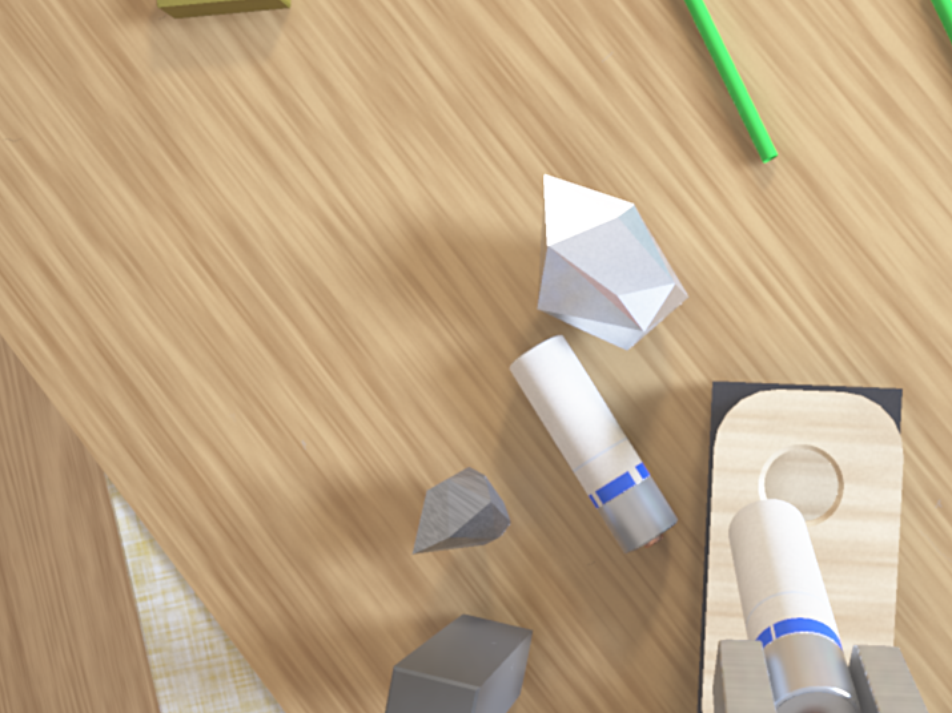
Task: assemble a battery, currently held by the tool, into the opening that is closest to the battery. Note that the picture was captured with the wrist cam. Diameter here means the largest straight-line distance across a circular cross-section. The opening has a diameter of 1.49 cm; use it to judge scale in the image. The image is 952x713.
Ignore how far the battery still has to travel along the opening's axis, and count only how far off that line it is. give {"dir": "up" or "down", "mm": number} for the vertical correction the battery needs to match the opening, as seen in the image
{"dir": "up", "mm": 7}
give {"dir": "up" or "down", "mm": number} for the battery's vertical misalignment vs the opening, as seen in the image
{"dir": "down", "mm": 7}
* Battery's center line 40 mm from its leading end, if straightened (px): (771, 562)
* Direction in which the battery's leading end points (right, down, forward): [0.00, -0.49, 0.87]
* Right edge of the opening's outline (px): (838, 486)
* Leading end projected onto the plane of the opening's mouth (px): (764, 520)
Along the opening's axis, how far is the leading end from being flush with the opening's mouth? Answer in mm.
Hard to tell from nearly end-on: roughly 11 to 34 mm. A side view would help.
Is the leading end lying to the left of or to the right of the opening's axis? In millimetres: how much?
Left, 7 mm
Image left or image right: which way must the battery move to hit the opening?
Image right
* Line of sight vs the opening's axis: 5.4°
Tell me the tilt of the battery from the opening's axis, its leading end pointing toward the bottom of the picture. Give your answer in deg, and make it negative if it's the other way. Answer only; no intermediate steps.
-27.4
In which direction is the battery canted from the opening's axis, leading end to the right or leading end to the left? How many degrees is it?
Left, 7.0°
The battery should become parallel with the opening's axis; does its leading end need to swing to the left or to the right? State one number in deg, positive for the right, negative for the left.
7.0
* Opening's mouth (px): (801, 485)
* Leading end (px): (766, 530)
